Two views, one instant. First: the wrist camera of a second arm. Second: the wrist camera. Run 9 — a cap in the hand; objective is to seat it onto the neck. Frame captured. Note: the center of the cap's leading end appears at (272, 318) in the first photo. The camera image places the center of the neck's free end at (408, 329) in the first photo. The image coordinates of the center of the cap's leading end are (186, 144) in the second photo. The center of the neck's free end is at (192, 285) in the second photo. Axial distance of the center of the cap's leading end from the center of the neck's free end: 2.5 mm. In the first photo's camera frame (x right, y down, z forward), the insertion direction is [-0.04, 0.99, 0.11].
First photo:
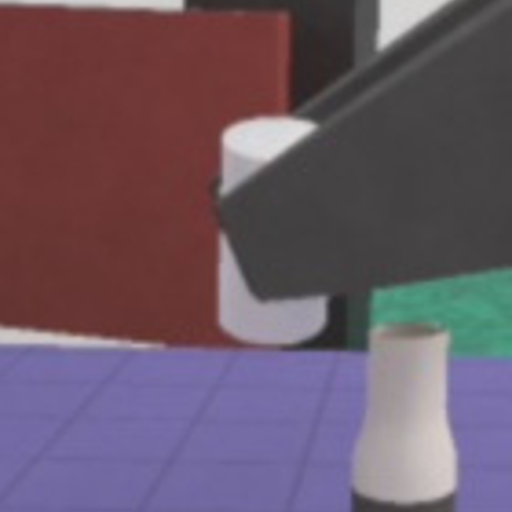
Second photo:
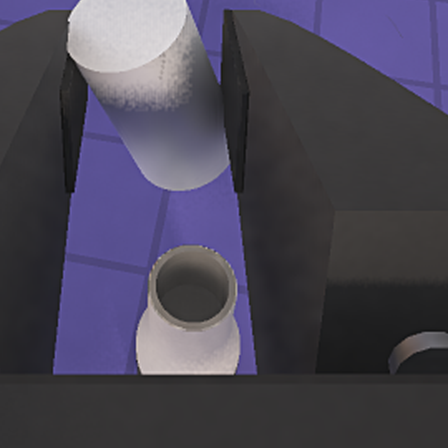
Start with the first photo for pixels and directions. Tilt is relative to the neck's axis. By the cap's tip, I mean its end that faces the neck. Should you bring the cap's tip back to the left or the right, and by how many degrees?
The right, 2°

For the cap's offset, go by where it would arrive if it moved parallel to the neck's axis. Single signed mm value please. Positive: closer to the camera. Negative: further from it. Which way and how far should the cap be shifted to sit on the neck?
-3

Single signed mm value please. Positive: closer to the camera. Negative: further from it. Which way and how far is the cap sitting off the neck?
3

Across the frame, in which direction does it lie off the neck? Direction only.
left

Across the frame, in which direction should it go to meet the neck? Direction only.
right

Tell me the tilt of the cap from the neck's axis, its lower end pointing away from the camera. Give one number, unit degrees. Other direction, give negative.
+16
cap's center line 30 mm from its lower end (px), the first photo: (279, 146)
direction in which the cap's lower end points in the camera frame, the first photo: [-0.10, 0.92, 0.38]
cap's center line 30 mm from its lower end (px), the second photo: (127, 26)
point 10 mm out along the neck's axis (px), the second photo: (194, 255)
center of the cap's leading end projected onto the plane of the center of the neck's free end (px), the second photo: (185, 152)
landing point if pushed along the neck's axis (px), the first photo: (272, 333)
